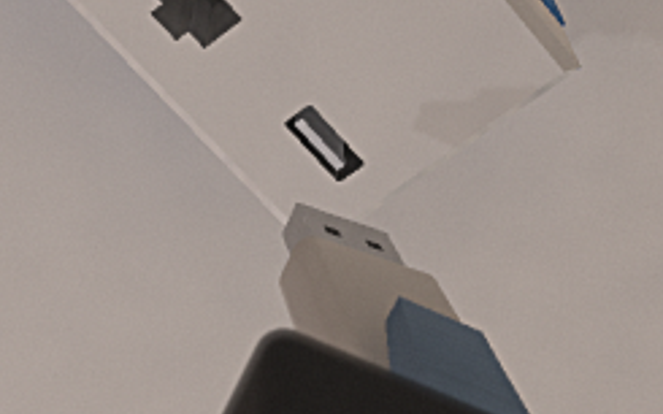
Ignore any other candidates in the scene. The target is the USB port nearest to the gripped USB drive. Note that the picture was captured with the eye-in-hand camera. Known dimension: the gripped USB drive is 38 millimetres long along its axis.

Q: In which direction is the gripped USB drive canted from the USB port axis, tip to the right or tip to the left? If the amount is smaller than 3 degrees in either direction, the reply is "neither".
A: left
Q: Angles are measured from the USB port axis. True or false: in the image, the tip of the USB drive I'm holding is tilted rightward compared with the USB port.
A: False
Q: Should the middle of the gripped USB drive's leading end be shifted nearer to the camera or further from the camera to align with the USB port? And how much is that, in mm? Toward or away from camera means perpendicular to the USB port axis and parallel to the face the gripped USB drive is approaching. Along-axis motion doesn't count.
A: further, 4.8 mm
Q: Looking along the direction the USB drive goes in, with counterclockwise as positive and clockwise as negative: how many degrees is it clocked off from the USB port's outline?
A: 26°
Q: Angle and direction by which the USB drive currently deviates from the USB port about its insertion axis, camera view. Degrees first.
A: 26° counterclockwise
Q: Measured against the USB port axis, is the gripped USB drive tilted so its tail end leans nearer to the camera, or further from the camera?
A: nearer
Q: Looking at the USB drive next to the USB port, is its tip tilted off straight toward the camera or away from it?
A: Its tip is tilted off away from the camera.
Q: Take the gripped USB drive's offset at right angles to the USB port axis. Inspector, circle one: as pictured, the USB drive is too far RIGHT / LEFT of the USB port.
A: Right
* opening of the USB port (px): x=324, y=143
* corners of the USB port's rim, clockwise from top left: x=283, y=123, x=310, y=103, x=365, y=164, x=338, y=183
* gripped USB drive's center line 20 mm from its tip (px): x=376, y=320
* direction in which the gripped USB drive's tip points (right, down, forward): [-0.19, -0.27, 0.94]
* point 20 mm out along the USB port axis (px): x=325, y=220
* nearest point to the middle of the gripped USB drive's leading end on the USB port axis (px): x=325, y=268
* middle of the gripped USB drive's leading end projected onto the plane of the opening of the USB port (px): x=332, y=113
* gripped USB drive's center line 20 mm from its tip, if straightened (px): x=336, y=341
